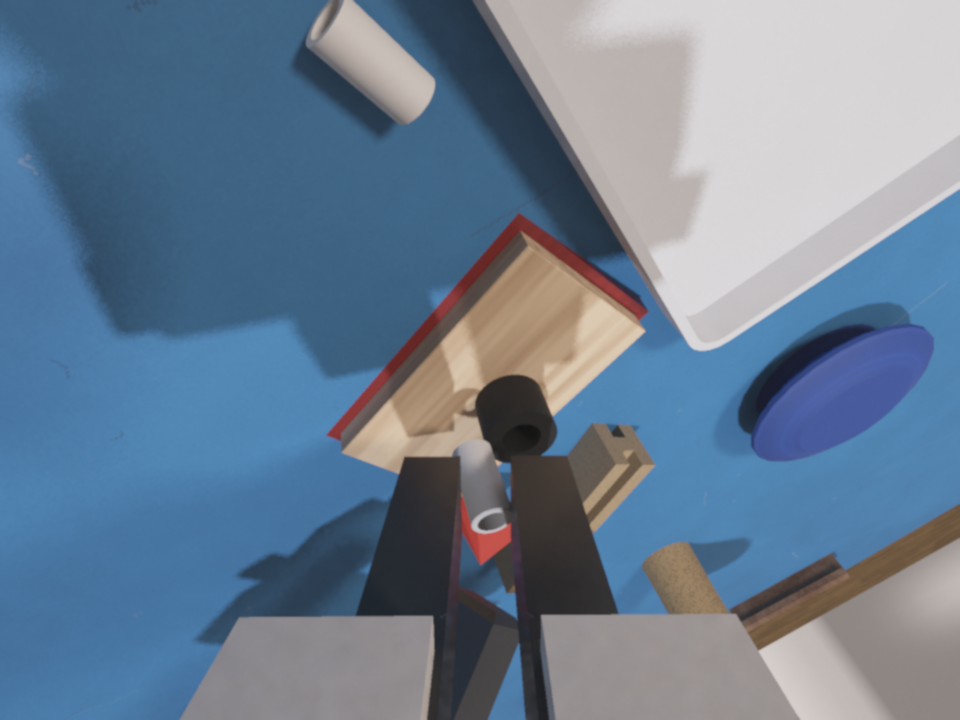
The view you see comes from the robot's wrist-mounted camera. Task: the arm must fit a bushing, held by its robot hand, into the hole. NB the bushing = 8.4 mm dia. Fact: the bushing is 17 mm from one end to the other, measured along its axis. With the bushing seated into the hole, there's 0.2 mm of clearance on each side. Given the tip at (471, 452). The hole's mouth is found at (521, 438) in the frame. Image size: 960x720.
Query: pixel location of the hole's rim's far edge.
(524, 451)
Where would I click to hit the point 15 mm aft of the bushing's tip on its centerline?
(490, 514)
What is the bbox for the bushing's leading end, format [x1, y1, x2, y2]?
[451, 439, 490, 465]
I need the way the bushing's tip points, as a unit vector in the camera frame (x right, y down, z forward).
[-0.26, -0.68, 0.68]
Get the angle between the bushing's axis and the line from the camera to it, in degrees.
55°
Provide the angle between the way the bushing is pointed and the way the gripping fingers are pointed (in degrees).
33°
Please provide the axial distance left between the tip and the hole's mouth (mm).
3.3 mm
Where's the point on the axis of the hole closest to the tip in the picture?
(525, 449)
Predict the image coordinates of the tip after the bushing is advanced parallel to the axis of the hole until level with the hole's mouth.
(468, 441)
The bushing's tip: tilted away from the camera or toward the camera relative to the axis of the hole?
Toward
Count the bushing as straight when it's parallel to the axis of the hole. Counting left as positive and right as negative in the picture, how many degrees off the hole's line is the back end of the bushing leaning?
-3°
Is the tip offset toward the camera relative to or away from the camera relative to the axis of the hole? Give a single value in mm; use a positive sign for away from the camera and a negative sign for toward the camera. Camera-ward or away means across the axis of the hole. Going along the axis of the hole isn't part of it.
-4.2
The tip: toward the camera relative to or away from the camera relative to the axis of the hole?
Toward
